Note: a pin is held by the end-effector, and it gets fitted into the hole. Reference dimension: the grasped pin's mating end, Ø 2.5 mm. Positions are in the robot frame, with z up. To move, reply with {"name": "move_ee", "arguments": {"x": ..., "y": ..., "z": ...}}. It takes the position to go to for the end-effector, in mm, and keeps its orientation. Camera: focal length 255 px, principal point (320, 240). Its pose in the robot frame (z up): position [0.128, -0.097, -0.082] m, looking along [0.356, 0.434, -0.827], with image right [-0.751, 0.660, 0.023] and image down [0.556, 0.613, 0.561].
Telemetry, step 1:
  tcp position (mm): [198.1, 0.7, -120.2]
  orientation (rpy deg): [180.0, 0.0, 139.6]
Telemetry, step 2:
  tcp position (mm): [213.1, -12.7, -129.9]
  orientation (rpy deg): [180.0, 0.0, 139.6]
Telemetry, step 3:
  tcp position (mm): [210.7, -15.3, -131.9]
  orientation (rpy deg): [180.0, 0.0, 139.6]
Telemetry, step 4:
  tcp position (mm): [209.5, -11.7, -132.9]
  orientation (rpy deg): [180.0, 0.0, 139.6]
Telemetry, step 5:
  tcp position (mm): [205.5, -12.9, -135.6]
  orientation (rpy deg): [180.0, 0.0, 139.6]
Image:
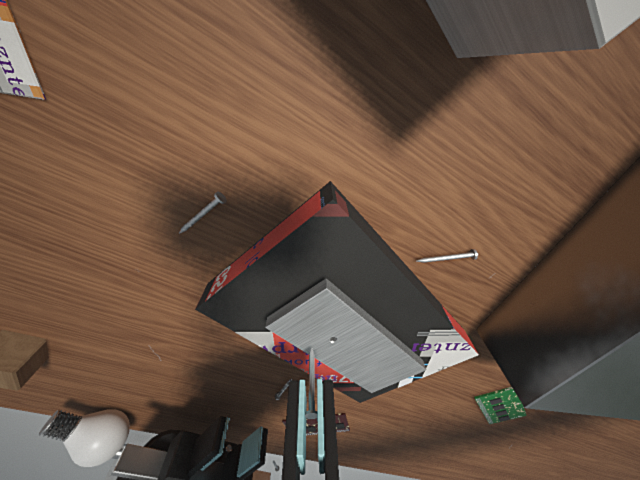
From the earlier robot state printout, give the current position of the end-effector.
[205.5, -12.9, -135.6]
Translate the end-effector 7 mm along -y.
{"name": "move_ee", "arguments": {"x": 205.5, "y": -19.9, "z": -135.6}}
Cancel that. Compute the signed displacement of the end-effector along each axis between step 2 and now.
[-7.6, -0.2, -5.7]
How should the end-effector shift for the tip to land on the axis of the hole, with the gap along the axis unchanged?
{"name": "move_ee", "arguments": {"x": 195.4, "y": -8.5, "z": -135.6}}
